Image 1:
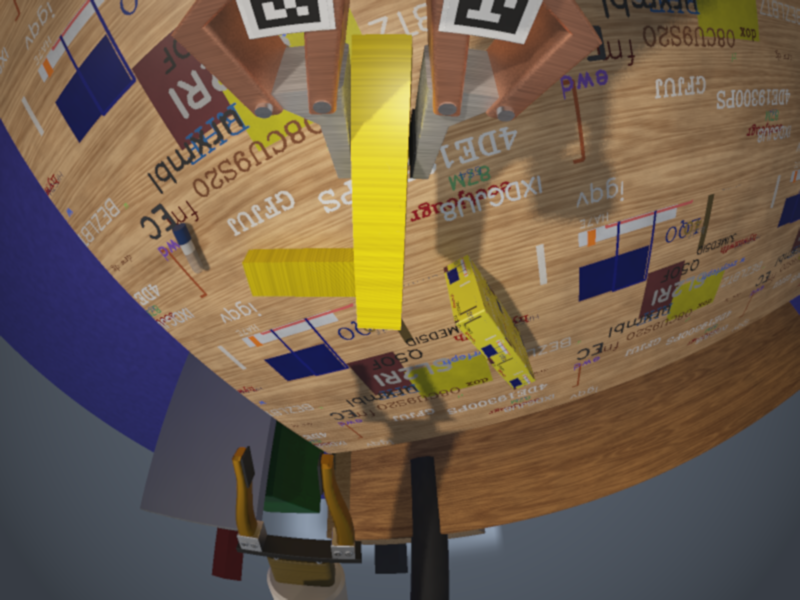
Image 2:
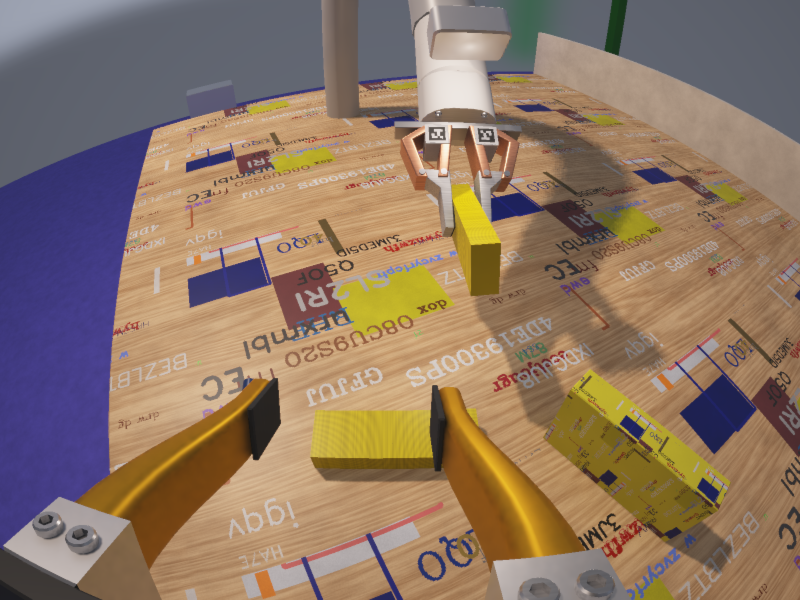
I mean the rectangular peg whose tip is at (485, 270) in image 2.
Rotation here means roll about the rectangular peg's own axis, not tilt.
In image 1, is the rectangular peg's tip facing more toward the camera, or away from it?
Away

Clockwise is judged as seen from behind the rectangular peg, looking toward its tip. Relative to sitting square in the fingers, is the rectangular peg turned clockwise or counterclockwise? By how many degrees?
Clockwise, 4.9 degrees

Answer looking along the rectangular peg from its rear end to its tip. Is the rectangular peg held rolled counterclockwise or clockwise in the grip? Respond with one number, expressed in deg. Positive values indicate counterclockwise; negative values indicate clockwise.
-4.9
